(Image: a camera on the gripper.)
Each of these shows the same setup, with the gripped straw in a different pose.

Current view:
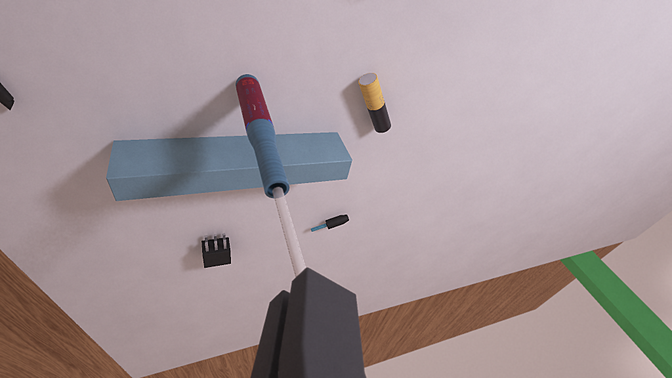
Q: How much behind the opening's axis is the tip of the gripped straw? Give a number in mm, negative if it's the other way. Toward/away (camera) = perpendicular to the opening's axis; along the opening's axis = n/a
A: 0.0

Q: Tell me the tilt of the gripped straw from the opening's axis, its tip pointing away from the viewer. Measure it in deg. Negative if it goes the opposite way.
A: 0
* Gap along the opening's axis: 0.7 mm

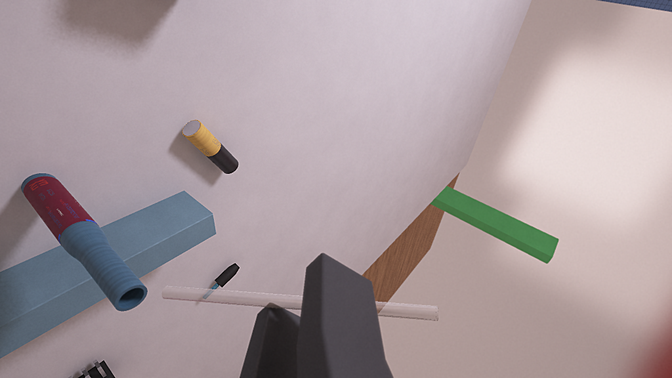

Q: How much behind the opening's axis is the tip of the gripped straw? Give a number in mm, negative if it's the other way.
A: -4.2

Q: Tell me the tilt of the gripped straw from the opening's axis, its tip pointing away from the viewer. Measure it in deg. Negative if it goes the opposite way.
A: +4
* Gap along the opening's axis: 11.4 mm

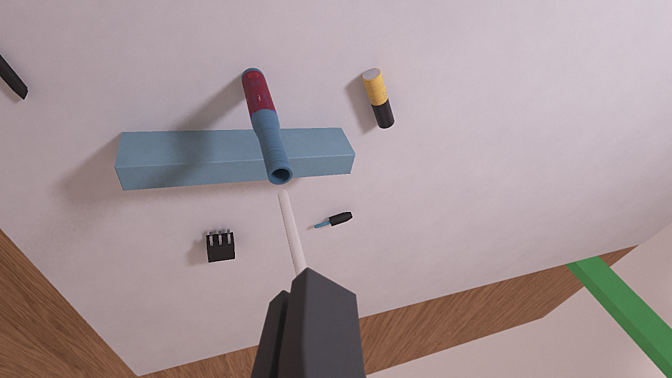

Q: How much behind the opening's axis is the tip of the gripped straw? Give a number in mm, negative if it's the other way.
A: +4.9

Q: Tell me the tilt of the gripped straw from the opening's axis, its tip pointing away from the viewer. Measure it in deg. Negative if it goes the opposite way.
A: +1
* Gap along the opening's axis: 6.8 mm

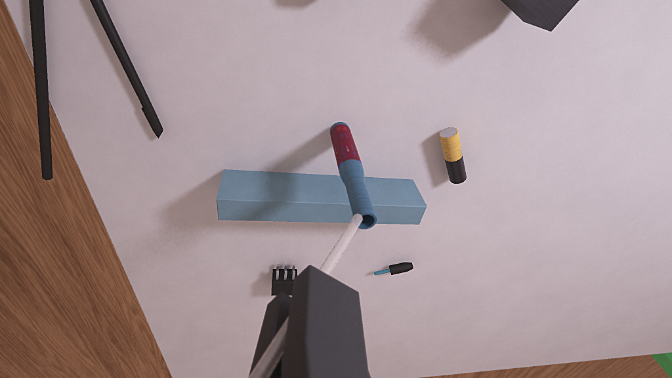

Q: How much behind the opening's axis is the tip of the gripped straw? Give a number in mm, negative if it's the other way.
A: -5.2

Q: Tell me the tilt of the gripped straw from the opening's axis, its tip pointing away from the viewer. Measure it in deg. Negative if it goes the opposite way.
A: +19
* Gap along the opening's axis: 1.4 mm

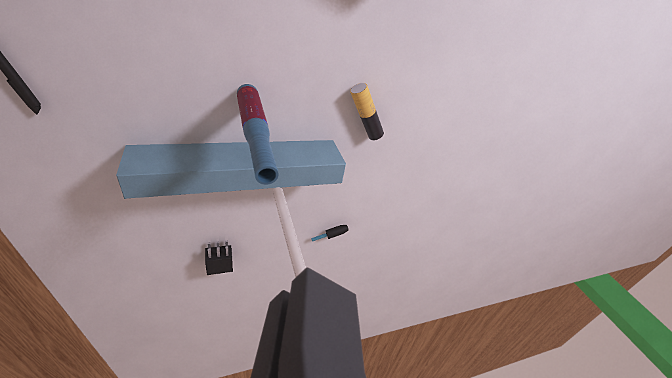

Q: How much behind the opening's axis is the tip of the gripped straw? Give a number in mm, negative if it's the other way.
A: -3.4

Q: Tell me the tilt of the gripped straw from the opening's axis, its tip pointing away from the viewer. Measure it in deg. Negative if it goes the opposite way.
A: -6
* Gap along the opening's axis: 17.4 mm

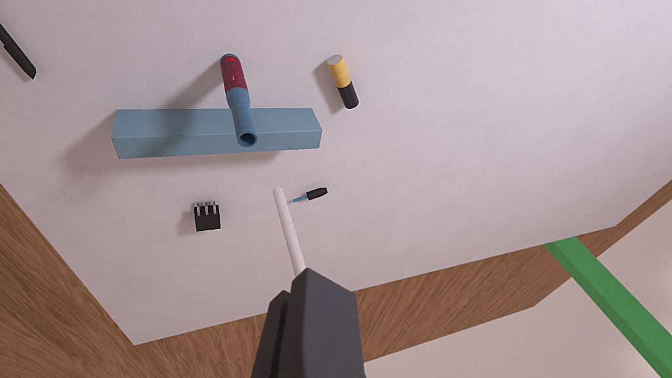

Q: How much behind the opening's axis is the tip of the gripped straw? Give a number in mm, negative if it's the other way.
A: -9.2

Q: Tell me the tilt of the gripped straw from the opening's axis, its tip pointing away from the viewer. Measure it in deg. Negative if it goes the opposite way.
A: 0
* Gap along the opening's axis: 54.9 mm

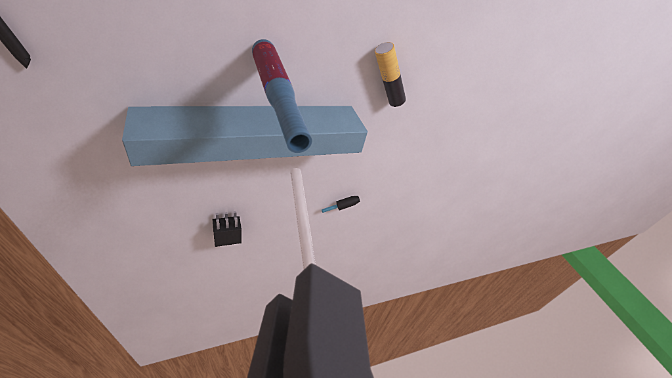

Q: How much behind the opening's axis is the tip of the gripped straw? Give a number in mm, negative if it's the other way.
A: +5.1

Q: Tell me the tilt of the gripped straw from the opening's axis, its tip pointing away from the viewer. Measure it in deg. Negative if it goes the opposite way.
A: -8
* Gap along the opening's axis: 11.6 mm

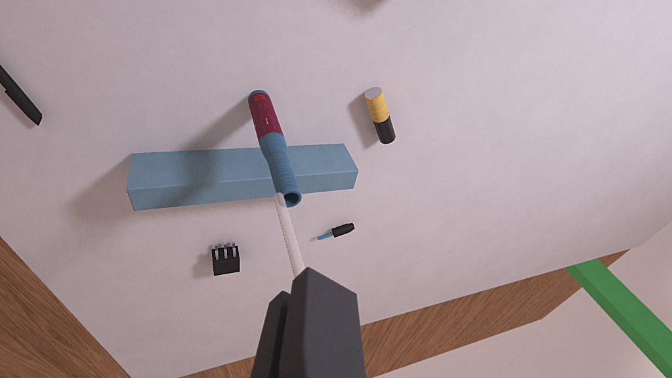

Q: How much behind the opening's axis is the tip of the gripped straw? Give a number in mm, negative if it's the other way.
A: -6.3

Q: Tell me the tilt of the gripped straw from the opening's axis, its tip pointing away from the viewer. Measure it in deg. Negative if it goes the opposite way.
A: +2
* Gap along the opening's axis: 1.8 mm
